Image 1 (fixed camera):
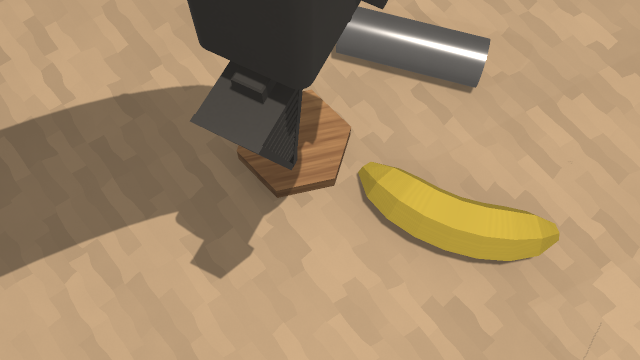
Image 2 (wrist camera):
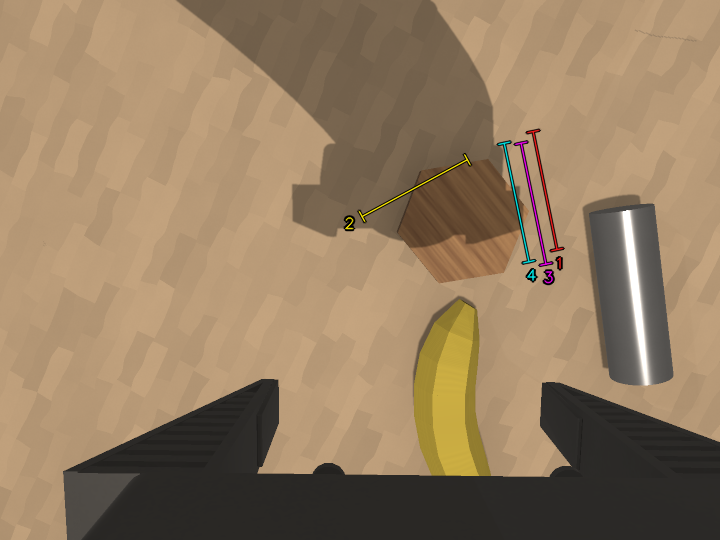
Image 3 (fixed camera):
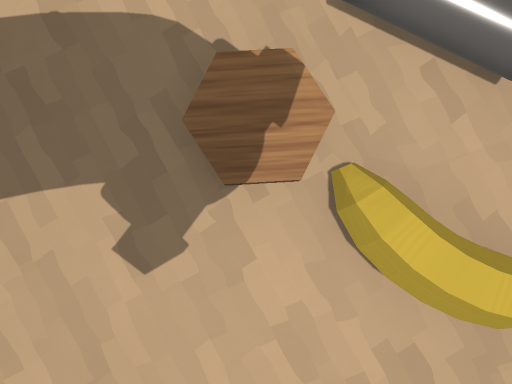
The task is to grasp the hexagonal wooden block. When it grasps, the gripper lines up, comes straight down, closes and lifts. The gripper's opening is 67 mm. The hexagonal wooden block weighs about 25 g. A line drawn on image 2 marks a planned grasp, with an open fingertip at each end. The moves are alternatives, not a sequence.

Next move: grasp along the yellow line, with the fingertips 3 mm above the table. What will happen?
A finger hits the hexagonal wooden block on the way in.

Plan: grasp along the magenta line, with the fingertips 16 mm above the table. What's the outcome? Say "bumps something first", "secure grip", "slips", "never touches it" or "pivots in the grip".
never touches it
